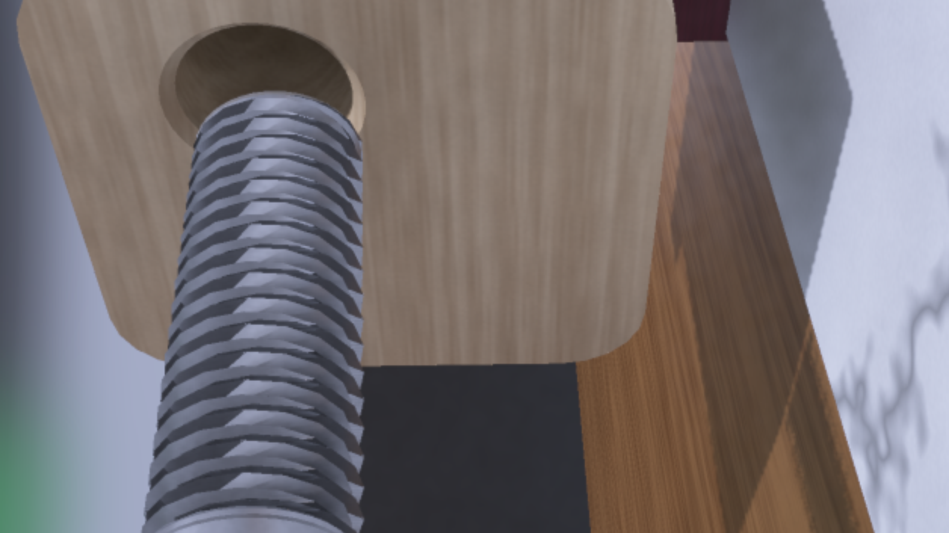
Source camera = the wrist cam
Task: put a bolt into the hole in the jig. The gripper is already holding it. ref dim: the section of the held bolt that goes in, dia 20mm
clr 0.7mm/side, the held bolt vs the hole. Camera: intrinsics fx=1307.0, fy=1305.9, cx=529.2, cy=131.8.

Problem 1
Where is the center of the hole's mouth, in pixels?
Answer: (263, 102)

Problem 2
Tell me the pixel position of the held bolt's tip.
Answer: (279, 149)

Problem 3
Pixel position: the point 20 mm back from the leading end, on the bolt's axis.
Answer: (270, 279)

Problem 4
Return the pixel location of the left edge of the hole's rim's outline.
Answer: (172, 87)

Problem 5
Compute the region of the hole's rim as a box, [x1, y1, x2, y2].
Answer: [172, 34, 352, 164]

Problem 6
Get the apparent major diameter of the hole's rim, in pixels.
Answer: 180 px

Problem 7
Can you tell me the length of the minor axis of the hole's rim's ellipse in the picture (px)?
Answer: 129 px

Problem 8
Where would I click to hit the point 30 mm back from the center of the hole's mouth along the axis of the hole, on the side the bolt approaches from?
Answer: (228, 295)

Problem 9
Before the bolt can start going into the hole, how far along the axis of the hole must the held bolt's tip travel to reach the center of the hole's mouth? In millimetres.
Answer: 7 mm

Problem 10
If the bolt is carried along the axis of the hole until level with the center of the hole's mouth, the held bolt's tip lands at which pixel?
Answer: (285, 108)

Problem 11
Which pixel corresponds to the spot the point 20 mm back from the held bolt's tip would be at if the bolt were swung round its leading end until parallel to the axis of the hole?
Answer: (258, 279)
